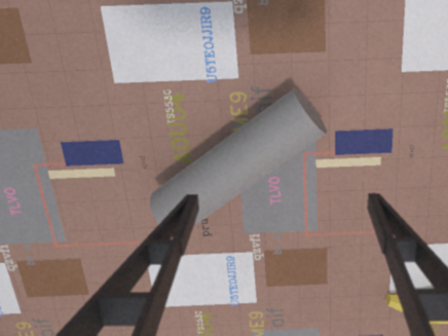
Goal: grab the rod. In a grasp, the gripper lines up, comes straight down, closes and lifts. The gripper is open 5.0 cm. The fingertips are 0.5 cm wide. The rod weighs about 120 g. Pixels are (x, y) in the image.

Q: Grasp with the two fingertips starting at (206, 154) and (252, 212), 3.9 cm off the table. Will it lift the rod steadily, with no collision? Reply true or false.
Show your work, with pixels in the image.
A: Way in: clear.
Between the pads: nothing. They close 0.3 cm short of it.
Answer: false
